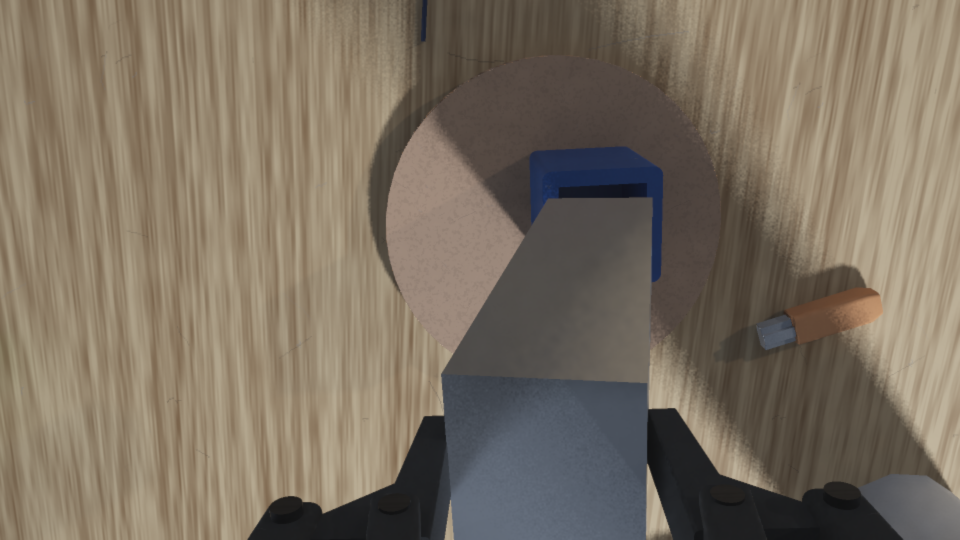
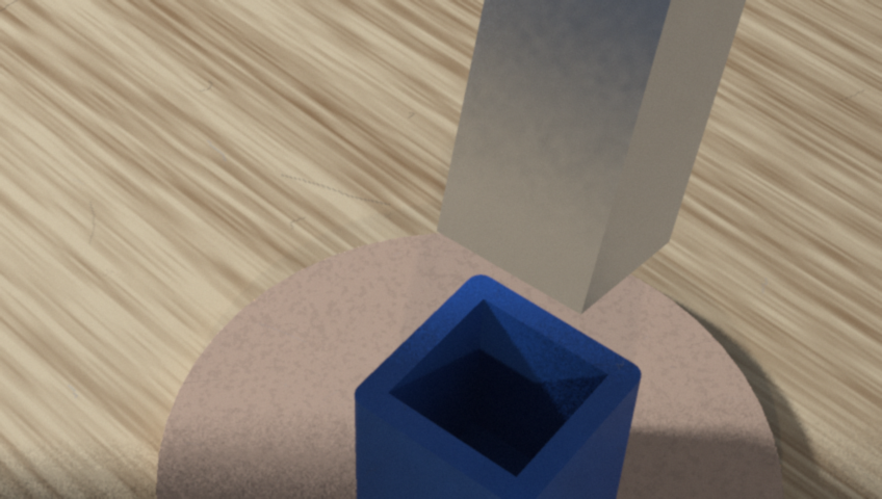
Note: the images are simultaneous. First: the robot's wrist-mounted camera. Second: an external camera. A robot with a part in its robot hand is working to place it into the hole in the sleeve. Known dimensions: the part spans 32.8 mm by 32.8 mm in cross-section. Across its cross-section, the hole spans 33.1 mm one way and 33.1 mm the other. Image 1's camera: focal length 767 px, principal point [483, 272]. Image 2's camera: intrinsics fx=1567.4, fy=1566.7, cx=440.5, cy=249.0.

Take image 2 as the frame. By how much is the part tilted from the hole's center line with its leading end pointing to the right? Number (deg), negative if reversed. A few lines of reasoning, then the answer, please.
Leading end at [554, 236]
30 mm back along its center line: [589, 104]
If it were straight, that would be at [568, 122]
The difference has a component of 19.1 px to the right
At about 5.61 px/mm, that's 19.1 / 5.61 = 3.4 mm
Its back end leans asin(3.4 / 30) = 7° that way, so its leading end points to the left
=> -7
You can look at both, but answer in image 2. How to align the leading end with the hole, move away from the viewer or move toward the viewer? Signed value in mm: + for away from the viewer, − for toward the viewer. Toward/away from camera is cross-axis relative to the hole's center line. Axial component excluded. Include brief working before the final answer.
Image 2: leading end at [554, 236], hole at [499, 383]
Image 1: leading end at [599, 247], hole at [602, 228]
Let g be the gap along the axis, d the offset away from image 2's camera, and s the offset to the right in image 2
s ≈ 7.8 mm
In image 2 it looks 29.0 mm out along the axis: 0.6 g + 0.8 d - 0.02 s = 29.0
In image 1 it looks -4.4 mm across the axis (right is positive): -1.0 d + 0.07 s = -4.4
Solving: g = 42.0 mm, d = 4.9 mm
=> -4.9
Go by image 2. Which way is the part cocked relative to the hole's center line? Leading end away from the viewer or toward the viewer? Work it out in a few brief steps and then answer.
Leading end at [554, 236]
30 mm back along its center line: [589, 104]
If it were straight, that would be at [568, 122]
The difference has a component of 24.0 px away from the viewer
At about 3.82 px/mm, that's 24.0 / 3.82 = 6.3 mm
Its back end leans asin(6.3 / 30) = 12° that way, so its leading end points toward the viewer
=> Toward
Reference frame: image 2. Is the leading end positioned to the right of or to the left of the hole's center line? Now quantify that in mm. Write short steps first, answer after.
Leading end at [554, 236], hole at [499, 383]
Gap along the axis ≈ 41.7 mm
Pushed straight in, it lands at [538, 369]
Its miss has a component of 37.3 px to the right
Scale that way ≈ 4.76 px/mm
Offset = 37.3 / 4.76 = 7.8 mm
=> 7.8 mm right
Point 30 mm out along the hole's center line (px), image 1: [618, 249]
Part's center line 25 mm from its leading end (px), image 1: [594, 271]
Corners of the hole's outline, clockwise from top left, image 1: [558, 187], [647, 182], [645, 267], [559, 272]
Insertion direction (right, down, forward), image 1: [-0.03, -0.29, 0.96]
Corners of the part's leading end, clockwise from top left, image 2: [436, 231], [531, 167], [669, 241], [580, 314]
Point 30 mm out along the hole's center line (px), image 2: [507, 291]
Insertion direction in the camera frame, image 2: [-0.03, 0.67, 0.74]
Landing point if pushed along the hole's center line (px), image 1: [580, 218]
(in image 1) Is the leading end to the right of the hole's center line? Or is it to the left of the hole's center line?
Left
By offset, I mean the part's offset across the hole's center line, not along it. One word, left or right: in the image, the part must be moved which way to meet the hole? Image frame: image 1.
right
